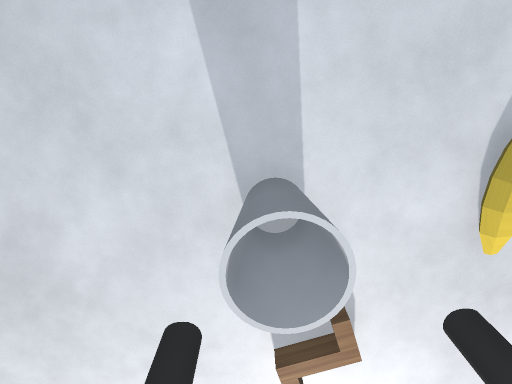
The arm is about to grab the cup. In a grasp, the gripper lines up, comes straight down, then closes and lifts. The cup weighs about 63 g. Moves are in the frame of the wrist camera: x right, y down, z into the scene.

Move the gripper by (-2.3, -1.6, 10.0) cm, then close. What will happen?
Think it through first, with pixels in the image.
Open fingertips: (191, 240) and (316, 234)
Their height above the table: 5.9 cm
Way in: a finger hits the cup at (350, 276).
Answer: A finger hits the cup on the way in.

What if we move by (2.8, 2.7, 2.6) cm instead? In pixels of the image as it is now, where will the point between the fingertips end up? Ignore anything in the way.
(378, 368)

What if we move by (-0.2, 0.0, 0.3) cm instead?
(314, 323)

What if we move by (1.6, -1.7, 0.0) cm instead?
(370, 275)
